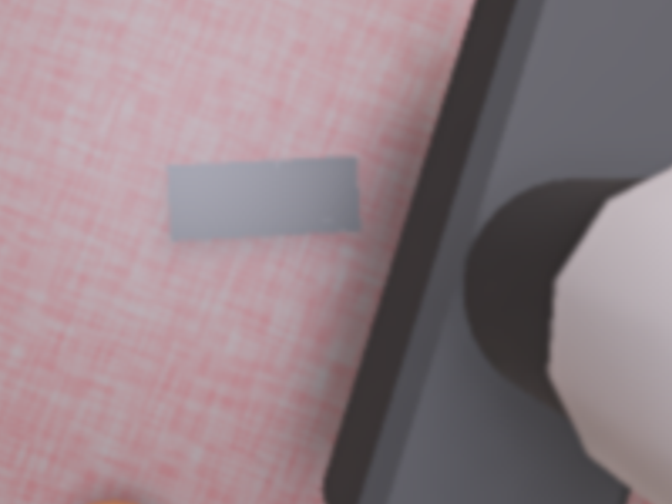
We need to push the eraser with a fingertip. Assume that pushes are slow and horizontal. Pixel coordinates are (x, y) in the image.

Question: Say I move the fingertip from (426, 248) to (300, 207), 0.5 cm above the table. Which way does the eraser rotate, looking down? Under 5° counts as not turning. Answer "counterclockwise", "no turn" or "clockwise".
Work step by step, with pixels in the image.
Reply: In the image, it goes mostly left.
The center of mass is at (262, 197).
The push's line passes through the center of mass.
Pushing left, through the center of mass, slides it with almost no turn.
Answer: no turn
